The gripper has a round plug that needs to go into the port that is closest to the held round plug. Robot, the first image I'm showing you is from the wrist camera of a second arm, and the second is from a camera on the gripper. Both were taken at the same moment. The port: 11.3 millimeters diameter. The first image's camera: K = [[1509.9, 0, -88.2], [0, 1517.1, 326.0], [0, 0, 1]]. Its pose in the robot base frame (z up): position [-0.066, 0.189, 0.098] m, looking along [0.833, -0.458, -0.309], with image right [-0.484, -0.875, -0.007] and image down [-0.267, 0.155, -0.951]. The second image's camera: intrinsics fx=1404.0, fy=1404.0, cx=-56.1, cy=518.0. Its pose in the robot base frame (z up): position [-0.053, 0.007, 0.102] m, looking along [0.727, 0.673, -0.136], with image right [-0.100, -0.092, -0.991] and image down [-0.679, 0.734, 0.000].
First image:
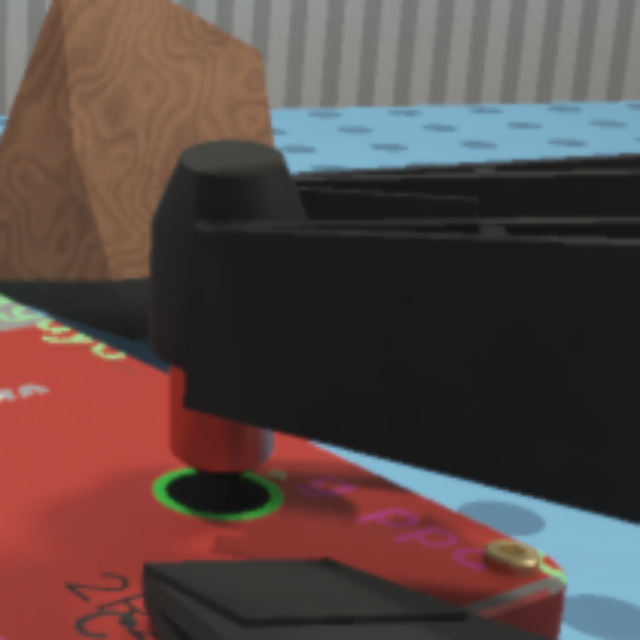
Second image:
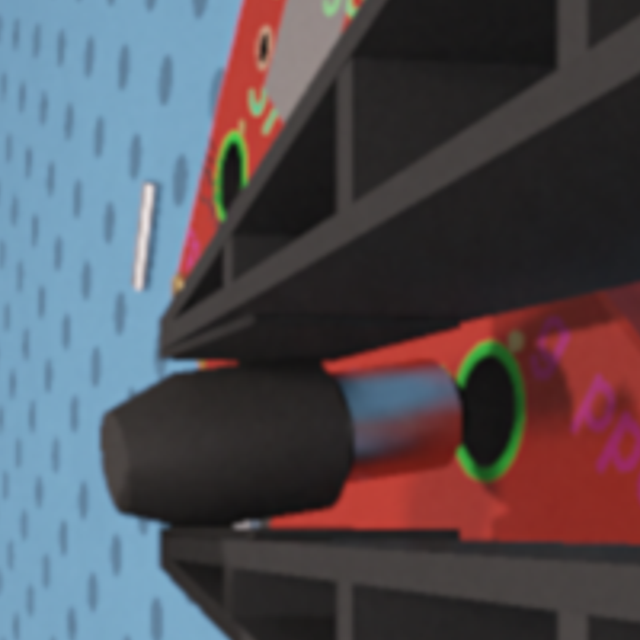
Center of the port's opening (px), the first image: (217, 492)
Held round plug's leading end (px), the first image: (220, 457)
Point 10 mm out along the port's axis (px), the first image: (222, 406)
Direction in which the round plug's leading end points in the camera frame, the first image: [0.06, 0.89, 0.44]
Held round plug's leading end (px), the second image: (448, 411)
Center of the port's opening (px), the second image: (486, 411)
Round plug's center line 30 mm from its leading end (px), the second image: (156, 456)
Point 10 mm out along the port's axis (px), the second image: (390, 410)
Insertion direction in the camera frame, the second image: [0.99, 0.00, 0.14]
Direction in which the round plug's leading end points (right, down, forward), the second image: [0.98, -0.15, 0.13]
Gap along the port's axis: 4 mm
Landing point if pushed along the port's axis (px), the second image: (486, 411)
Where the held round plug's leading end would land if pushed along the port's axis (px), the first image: (218, 492)
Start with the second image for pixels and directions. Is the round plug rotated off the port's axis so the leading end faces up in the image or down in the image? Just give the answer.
Up
